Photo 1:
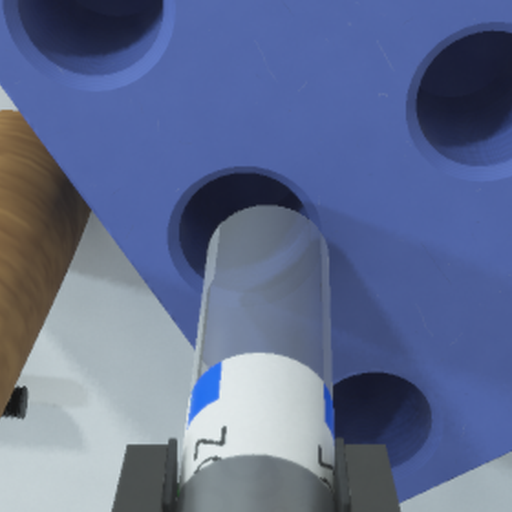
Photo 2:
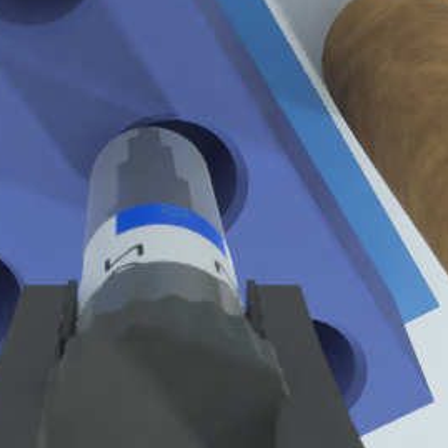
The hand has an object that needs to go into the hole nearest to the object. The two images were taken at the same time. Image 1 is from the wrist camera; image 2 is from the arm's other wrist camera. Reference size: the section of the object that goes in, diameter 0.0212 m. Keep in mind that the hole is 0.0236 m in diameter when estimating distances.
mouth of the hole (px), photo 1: (244, 239)
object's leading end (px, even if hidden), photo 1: (268, 255)
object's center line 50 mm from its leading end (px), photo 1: (259, 442)
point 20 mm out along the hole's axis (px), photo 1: (243, 292)
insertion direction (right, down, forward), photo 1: [0.00, -0.51, 0.86]
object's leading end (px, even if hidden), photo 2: (149, 183)
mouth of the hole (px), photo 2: (172, 184)
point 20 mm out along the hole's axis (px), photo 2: (173, 233)
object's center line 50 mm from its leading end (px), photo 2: (158, 295)
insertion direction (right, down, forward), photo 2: [0.00, -0.41, 0.91]
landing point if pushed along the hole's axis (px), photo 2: (150, 176)
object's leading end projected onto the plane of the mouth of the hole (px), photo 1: (268, 247)
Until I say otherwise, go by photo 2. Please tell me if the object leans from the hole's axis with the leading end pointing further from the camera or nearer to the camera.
further
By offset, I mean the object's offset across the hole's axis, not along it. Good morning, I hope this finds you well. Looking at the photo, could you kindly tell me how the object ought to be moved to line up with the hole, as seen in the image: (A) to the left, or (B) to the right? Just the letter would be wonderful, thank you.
B
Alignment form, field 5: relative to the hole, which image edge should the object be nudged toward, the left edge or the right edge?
Right edge
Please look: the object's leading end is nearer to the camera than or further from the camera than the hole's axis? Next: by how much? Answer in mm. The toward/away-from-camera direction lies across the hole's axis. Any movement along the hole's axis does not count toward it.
nearer, 2 mm
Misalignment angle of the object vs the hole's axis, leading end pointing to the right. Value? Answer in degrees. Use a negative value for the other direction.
-2
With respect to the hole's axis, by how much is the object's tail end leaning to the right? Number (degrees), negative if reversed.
2
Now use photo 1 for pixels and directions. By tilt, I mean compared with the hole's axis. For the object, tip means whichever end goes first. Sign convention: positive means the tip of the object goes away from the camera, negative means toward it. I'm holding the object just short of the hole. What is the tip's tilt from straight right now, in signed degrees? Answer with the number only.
-6
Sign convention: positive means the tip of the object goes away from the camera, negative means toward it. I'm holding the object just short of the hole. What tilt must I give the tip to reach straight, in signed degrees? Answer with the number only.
6
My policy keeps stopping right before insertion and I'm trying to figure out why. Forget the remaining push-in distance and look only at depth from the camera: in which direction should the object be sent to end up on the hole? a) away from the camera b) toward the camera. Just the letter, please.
b
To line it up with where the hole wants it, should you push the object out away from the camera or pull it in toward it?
Pull in
